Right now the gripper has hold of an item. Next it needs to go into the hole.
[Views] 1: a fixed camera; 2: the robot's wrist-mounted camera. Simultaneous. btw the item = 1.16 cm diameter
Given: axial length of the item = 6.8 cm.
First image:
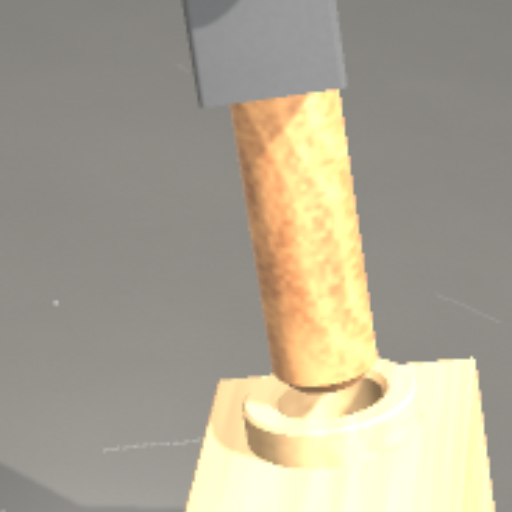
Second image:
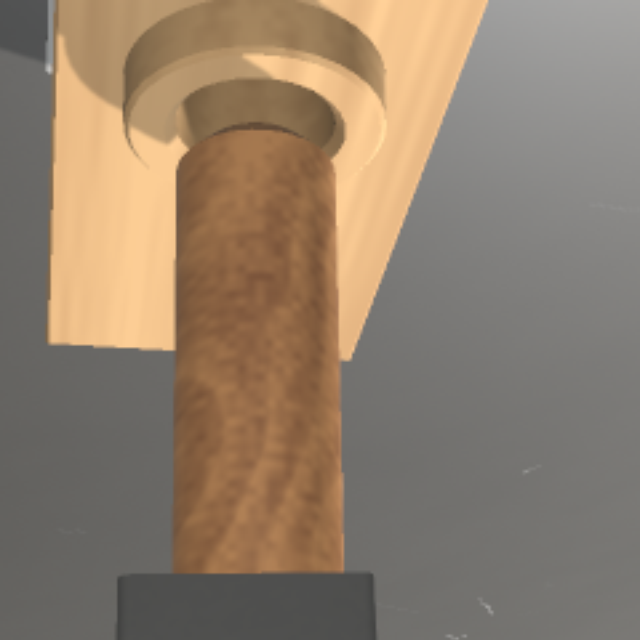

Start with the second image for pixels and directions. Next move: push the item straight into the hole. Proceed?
Yes. It's lined up and straight, so guide it straight in.
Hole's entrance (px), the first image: (328,392)
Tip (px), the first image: (326,377)
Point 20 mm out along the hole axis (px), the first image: (303,224)
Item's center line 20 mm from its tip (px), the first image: (301,209)
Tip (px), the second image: (255,154)
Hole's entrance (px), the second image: (255,133)
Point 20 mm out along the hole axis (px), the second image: (257,379)
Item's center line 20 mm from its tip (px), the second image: (257,402)
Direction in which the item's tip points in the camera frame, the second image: [-0.02, -0.95, 0.31]
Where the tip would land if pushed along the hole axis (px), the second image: (255,133)
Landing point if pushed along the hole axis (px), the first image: (329,392)
